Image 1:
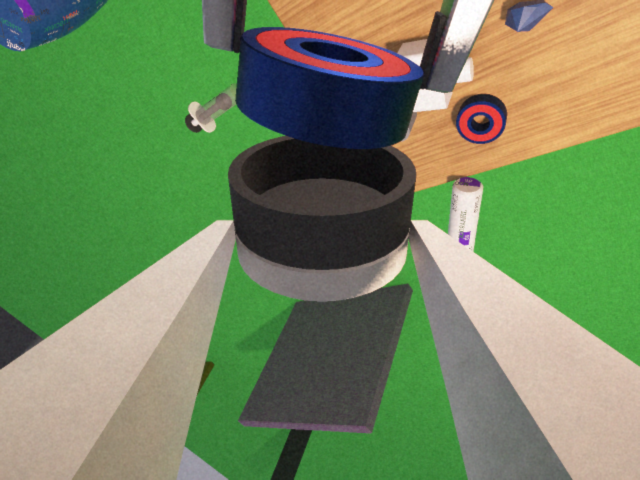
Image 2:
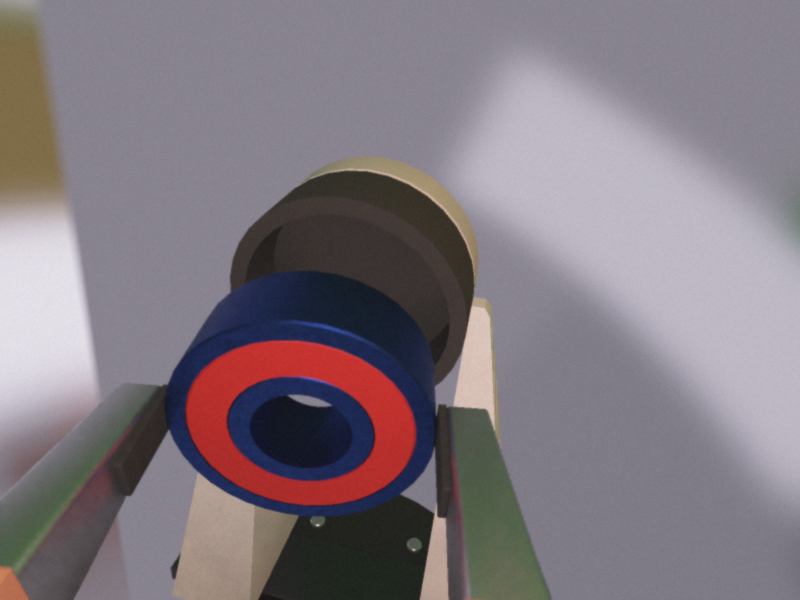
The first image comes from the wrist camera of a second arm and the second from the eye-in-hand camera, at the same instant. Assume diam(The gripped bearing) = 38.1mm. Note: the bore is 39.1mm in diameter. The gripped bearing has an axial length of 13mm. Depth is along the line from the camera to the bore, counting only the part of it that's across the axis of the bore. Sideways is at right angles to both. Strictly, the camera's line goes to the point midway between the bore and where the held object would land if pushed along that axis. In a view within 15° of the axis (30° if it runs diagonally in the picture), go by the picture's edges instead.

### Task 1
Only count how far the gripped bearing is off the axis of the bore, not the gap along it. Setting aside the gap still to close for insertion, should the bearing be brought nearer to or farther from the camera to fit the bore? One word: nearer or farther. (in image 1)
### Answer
farther
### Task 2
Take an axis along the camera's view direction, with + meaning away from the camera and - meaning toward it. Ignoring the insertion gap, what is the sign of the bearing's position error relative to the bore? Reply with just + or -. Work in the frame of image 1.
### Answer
-
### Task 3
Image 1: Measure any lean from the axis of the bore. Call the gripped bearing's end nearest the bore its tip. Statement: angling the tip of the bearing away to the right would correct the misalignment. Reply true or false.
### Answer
true
